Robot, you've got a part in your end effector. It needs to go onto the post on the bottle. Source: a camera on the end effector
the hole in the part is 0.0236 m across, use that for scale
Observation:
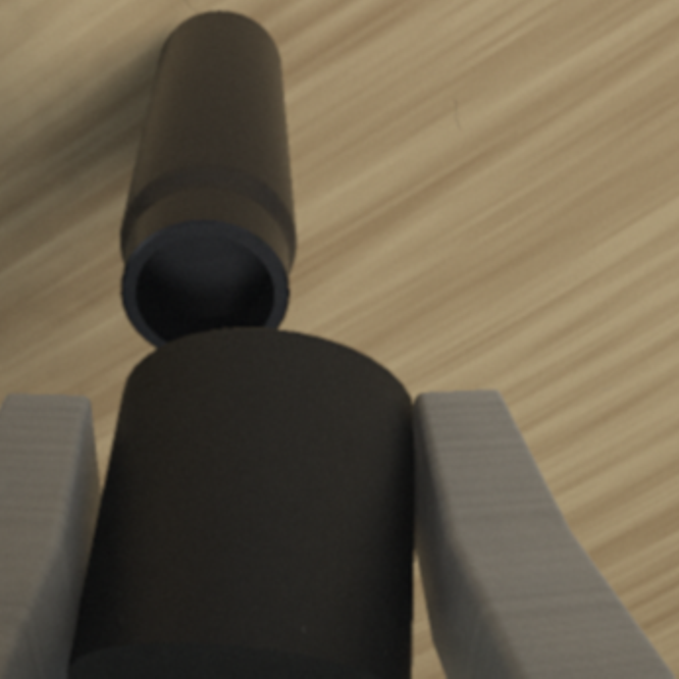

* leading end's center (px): (268,414)
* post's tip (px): (204,296)
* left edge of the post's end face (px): (123,293)
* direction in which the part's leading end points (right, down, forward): [0.09, -0.65, 0.75]
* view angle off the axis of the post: 32°
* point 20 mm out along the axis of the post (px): (199,386)
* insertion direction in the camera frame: [-0.01, -0.38, 0.93]
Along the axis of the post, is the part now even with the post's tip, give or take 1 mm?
no
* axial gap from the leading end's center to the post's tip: 40.6 mm
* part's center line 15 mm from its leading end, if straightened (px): (271,524)
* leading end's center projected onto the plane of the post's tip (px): (262,214)
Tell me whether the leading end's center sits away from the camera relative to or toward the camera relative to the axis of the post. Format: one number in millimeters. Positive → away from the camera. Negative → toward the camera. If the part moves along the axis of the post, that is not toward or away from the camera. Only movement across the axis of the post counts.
-12.5
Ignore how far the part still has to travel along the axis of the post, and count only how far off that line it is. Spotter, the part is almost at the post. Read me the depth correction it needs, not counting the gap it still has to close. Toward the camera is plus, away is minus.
-12.5 mm
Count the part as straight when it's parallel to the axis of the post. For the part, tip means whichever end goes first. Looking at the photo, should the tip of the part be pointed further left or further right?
It should be pointed further left.
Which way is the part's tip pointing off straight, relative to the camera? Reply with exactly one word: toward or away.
toward
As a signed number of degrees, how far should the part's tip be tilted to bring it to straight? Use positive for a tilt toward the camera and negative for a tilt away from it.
-19°
